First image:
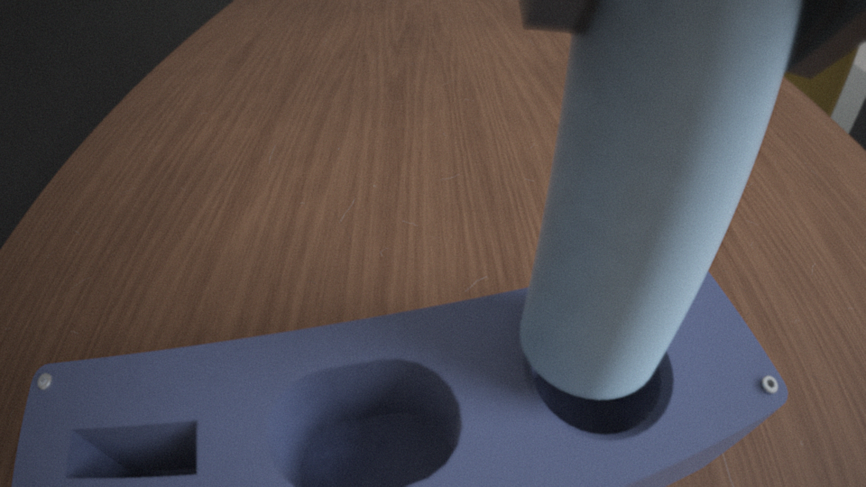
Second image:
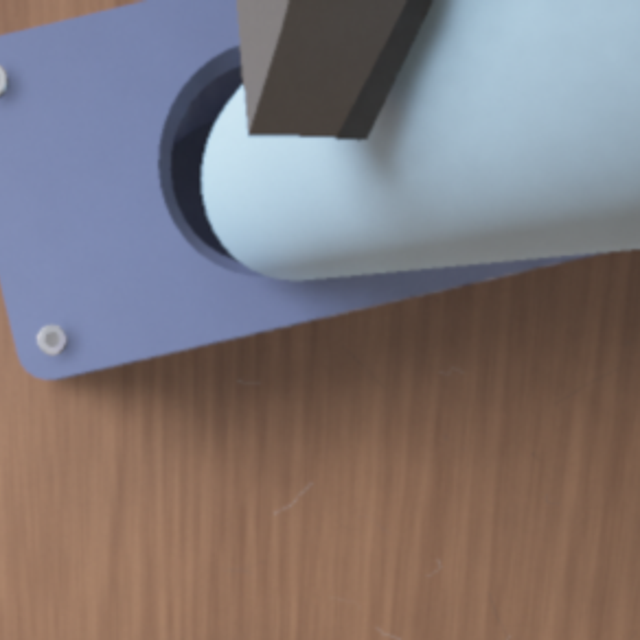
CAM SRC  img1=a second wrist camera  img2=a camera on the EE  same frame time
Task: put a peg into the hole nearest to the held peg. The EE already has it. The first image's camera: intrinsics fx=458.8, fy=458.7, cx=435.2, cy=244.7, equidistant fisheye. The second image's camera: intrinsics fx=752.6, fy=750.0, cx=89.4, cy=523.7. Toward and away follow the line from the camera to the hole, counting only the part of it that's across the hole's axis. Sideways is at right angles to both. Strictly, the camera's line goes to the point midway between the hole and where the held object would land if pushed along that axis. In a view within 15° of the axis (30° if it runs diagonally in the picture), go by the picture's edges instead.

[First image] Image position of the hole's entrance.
(601, 366)
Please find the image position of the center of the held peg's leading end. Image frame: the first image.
(590, 338)
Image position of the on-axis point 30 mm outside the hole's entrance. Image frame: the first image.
(658, 261)
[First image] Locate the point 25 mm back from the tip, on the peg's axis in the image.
(628, 232)
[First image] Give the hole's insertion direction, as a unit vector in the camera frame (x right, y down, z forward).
[-0.01, 0.71, 0.71]
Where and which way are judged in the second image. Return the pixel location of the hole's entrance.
(269, 161)
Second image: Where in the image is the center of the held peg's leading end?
(302, 175)
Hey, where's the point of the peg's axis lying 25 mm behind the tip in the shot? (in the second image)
(373, 136)
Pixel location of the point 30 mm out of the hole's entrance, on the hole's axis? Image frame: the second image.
(345, 76)
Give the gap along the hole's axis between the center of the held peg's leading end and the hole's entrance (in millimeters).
5.4
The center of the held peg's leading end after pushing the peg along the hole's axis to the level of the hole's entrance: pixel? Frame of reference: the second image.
(290, 185)
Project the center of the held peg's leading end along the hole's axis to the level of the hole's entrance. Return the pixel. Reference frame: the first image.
(582, 353)
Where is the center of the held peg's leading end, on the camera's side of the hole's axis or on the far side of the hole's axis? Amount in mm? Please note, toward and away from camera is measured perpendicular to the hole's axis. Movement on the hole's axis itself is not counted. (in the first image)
0.6 mm to the far side
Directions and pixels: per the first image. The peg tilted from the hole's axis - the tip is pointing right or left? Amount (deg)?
3° right
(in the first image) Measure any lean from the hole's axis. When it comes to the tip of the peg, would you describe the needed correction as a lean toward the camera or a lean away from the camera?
Away
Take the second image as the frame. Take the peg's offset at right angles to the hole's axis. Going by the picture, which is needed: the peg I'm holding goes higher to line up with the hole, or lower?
higher
